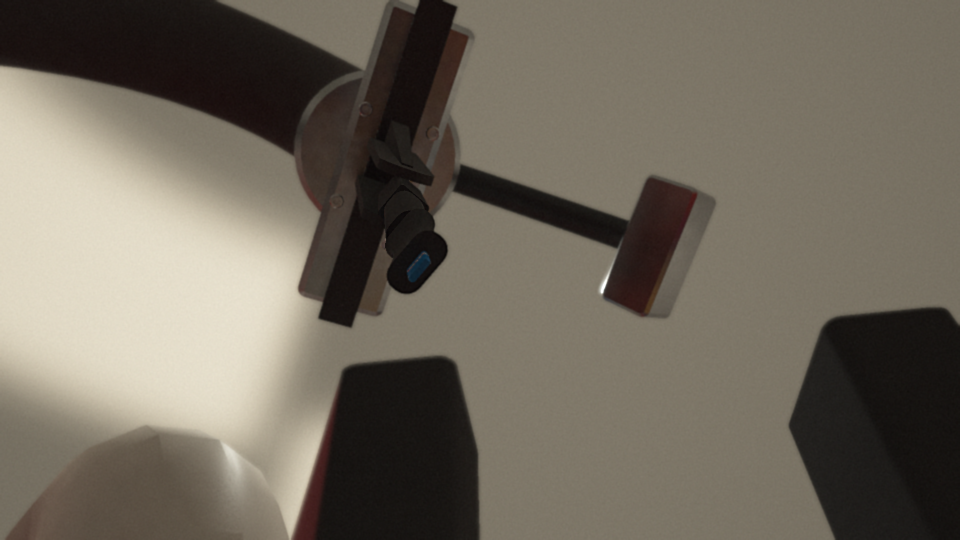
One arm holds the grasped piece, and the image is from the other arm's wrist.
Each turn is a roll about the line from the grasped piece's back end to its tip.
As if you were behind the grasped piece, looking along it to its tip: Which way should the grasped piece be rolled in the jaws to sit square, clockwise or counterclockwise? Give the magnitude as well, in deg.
22 degrees clockwise
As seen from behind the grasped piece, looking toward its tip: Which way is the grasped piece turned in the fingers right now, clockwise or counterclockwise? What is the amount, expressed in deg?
22 degrees counterclockwise
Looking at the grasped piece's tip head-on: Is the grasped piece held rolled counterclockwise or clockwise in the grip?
clockwise
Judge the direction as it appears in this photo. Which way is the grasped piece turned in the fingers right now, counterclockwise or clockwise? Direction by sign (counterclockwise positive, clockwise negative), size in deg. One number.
-22
